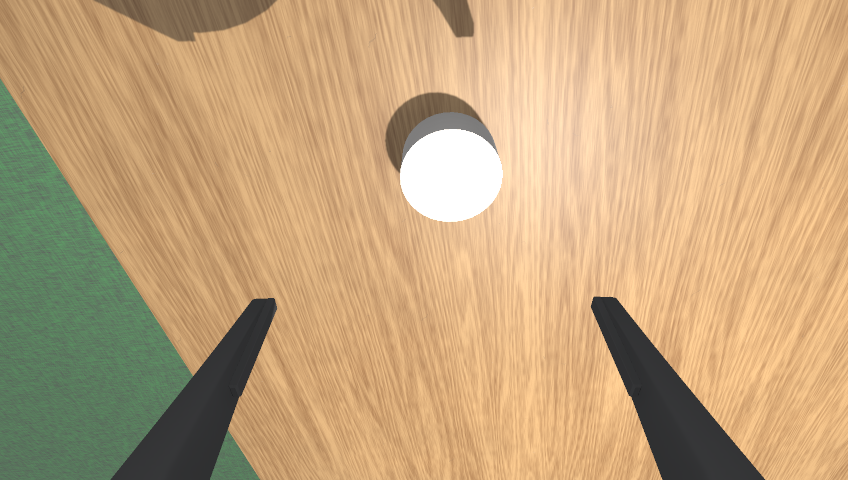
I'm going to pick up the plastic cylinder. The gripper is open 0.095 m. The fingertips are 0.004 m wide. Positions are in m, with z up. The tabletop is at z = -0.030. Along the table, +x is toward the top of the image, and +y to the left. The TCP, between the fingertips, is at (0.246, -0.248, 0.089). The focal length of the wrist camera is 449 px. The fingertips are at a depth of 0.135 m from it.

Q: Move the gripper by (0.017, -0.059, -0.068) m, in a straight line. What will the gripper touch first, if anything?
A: Nothing

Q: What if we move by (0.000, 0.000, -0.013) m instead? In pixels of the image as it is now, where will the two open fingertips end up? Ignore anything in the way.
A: (287, 275) and (579, 274)

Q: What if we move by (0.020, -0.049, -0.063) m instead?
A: (436, 157) and (680, 154)

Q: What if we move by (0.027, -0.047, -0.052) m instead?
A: (430, 151) and (693, 148)

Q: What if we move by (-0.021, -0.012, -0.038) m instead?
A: (342, 277) and (581, 276)
